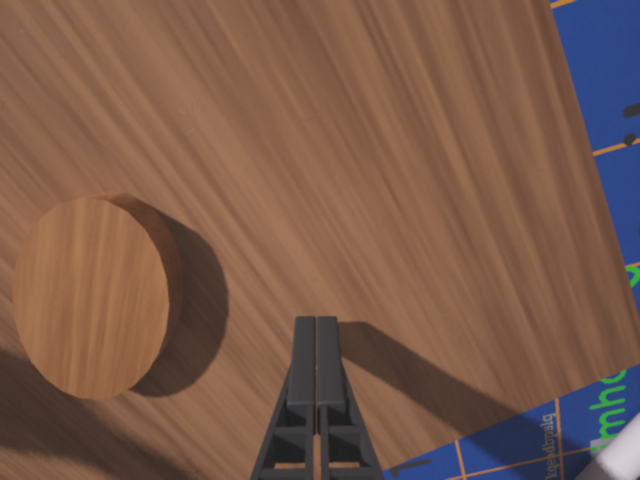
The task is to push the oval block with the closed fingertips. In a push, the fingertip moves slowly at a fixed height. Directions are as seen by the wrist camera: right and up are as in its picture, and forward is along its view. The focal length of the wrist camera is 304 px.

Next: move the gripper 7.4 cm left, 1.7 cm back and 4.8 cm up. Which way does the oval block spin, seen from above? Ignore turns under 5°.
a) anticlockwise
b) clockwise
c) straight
a

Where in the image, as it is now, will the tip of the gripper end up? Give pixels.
(113, 211)

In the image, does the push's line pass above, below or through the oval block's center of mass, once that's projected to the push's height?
Above it

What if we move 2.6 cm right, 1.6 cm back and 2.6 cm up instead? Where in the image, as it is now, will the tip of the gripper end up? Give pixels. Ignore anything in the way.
(385, 273)

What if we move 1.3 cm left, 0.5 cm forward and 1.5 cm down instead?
(286, 360)

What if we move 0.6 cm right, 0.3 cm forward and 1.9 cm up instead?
(329, 283)

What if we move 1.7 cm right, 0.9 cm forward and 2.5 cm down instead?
(353, 378)
